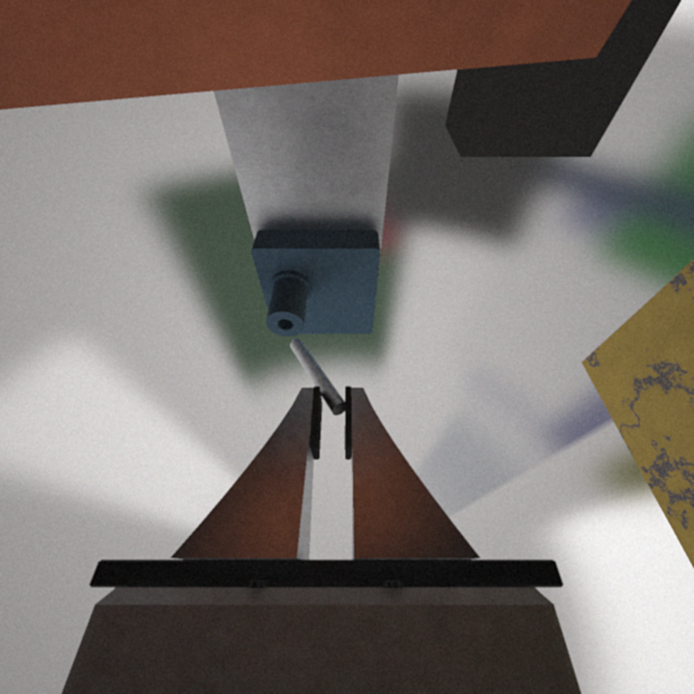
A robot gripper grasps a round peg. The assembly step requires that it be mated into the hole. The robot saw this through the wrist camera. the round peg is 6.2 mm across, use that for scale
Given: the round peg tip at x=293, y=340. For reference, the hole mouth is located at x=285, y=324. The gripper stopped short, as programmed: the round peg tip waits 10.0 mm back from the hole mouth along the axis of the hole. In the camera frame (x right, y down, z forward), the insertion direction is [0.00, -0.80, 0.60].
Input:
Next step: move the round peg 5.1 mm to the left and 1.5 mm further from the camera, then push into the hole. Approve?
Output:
Not yet. Swing the round peg's rear end 23 degrees to the left and 23 degrees further from the camera, pivoting on its tip. Then make that move, and push it straight in.
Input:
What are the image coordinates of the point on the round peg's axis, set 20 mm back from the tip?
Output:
x=309, y=363
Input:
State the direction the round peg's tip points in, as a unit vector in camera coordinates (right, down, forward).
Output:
[-0.46, -0.53, 0.71]
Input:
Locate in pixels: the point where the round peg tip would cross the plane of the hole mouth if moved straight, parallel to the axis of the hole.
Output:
x=295, y=324
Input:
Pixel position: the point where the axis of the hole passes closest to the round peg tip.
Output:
x=282, y=340
